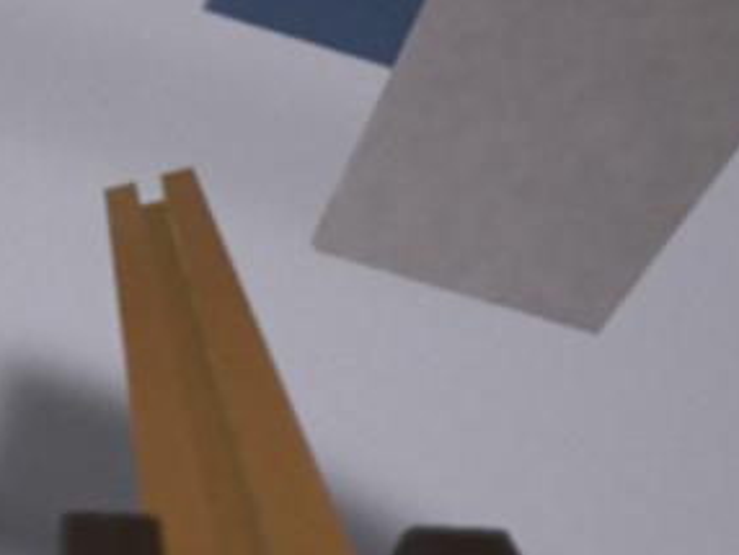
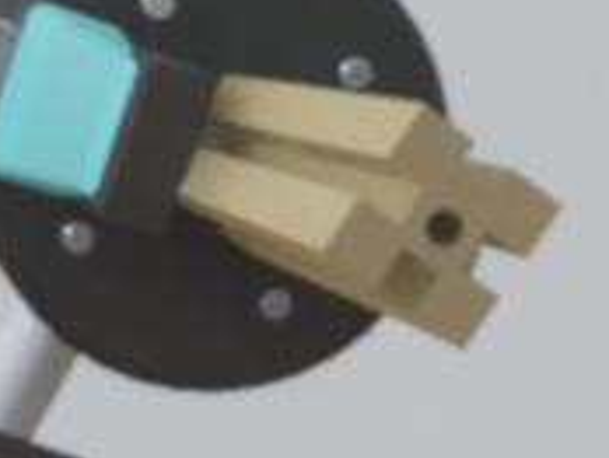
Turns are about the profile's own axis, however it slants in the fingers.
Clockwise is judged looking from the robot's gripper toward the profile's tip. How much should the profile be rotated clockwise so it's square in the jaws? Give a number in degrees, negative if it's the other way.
+16
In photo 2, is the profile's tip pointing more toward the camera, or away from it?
toward
